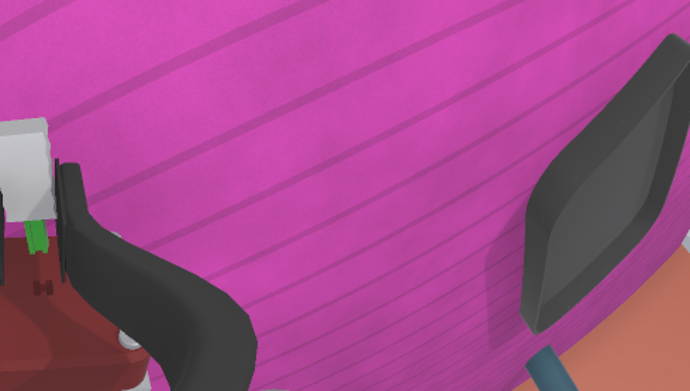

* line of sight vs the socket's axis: 40°
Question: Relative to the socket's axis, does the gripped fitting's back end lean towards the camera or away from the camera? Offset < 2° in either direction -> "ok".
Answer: away
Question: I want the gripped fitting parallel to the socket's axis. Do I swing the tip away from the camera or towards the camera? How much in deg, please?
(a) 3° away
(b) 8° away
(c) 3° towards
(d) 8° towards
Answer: b
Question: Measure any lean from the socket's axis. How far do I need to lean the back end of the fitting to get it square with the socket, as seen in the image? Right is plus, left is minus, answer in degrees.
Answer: 7°
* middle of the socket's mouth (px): x=43, y=287
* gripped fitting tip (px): x=39, y=248
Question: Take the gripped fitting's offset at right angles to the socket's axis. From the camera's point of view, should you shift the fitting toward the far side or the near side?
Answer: The near side
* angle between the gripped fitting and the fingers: 98°
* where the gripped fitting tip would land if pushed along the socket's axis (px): x=40, y=274
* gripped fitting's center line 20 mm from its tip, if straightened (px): x=37, y=181
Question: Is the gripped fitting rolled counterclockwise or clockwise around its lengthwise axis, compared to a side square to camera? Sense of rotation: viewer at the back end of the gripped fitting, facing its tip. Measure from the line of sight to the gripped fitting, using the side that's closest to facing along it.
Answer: clockwise
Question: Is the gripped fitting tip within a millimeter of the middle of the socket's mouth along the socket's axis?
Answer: no
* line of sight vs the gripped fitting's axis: 53°
